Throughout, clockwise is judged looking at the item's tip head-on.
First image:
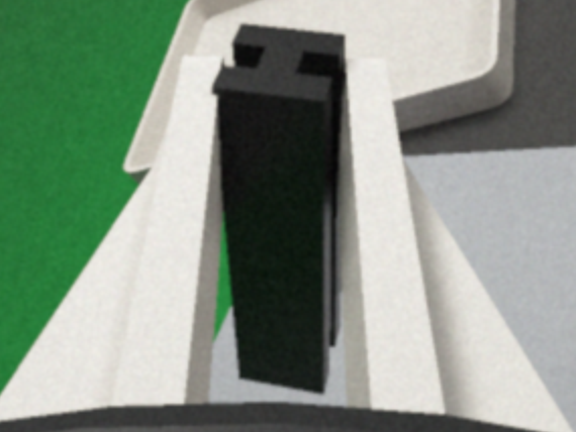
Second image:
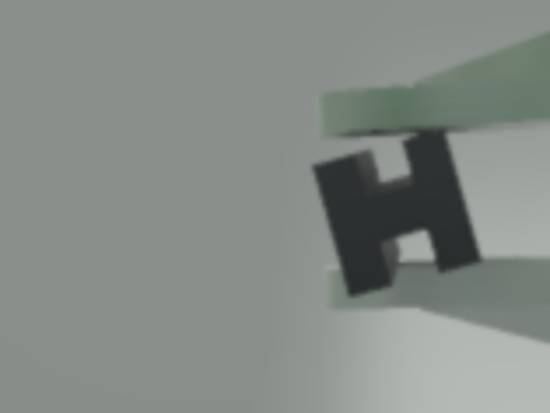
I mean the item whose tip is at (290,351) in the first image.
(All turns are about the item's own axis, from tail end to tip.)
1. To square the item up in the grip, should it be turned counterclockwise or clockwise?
Clockwise
